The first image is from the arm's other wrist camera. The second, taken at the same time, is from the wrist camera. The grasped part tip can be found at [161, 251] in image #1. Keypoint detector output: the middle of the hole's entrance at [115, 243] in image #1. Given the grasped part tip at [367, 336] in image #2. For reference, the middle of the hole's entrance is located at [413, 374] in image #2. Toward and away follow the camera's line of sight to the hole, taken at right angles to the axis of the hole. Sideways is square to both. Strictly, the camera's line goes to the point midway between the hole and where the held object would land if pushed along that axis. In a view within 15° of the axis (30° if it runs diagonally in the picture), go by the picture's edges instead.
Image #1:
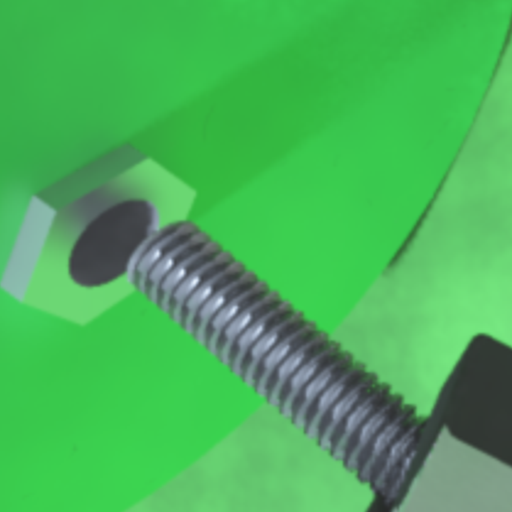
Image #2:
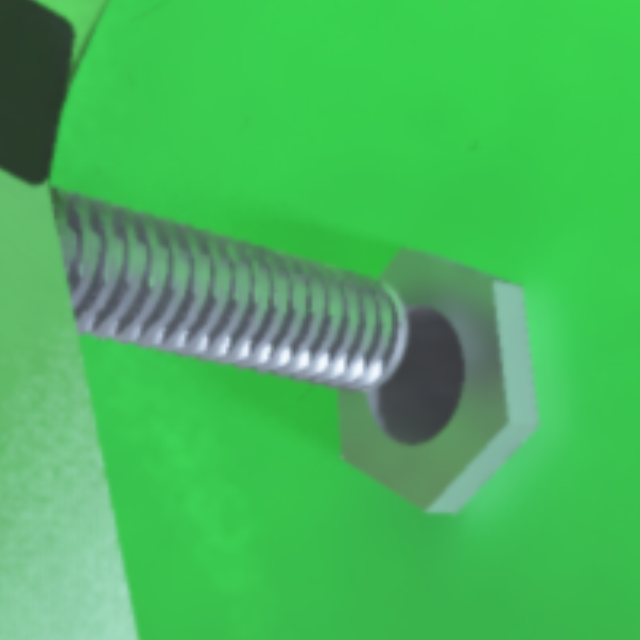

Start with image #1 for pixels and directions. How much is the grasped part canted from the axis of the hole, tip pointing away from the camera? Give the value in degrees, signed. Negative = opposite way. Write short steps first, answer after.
Tip at [161, 251]
30 mm back along its center line: [395, 449]
If it were straight, that would be at [409, 425]
The difference has a component of 4.5 px away from the camera
At about 3.3 px/mm, that's 4.5 / 3.3 = 1.4 mm
Its tail end leans asin(1.4 / 30) = 3° that way, so its tip points towards the camera
=> -3
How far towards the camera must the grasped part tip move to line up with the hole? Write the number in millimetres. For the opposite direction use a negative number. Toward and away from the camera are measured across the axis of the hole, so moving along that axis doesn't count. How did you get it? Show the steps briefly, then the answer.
Image #1: tip at [161, 251], hole at [115, 243]
Image #2: tip at [367, 336], hole at [413, 374]
Let g be the gap along the axis, d the offset away from image #1's camera, and s the offset downward in image #1
s ≈ -1.7 mm
In image #1 it looks 3.5 mm out along the axis: 0.82 g + 0.57 d + 0.01 s = 3.5
In image #2 it looks -2.2 mm across the axis (down is positive): -0.97 d - 0.23 s = -2.2
Solving: g = 2.4 mm, d = 2.7 mm
=> 2.7
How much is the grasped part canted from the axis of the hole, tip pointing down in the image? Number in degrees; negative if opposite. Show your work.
Tip at [161, 251]
30 mm back along its center line: [395, 449]
If it were straight, that would be at [409, 425]
The difference has a component of 28.5 px down in the image
At about 12.18 px/mm, that's 28.5 / 12.18 = 2.3 mm
Its tail end leans asin(2.3 / 30) = 4° that way, so its tip points up in the image
=> -4
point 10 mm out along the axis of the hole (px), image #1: [195, 299]
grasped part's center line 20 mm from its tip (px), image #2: [130, 276]
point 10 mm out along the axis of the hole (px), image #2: [298, 358]
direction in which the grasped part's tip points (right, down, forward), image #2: [0.77, 0.23, 0.60]
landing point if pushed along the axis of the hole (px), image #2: [394, 340]
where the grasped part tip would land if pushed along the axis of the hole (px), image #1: [143, 238]
